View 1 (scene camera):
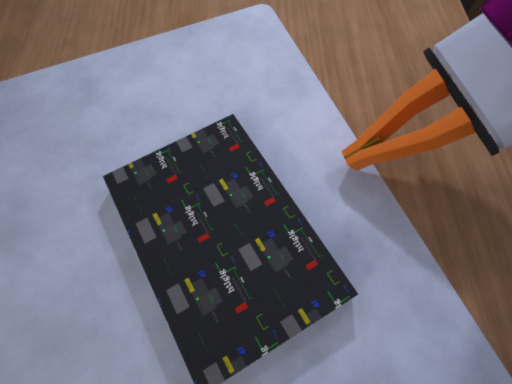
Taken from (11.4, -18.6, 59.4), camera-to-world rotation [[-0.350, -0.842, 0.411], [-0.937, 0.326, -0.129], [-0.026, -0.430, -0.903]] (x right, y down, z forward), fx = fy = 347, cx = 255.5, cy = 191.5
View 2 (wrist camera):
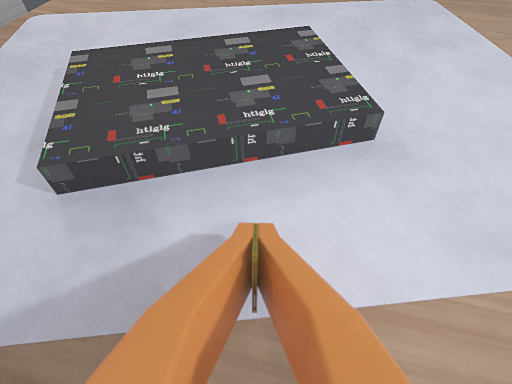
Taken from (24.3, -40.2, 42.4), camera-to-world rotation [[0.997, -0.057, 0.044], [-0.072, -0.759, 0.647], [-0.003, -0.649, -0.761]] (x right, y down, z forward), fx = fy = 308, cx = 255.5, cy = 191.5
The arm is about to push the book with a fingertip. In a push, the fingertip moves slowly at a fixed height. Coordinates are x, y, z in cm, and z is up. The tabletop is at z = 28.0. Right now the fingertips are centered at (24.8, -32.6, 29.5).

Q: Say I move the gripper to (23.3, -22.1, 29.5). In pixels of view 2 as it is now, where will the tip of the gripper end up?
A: (222, 115)

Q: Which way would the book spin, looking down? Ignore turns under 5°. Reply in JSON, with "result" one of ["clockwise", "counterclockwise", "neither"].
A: {"result": "neither"}
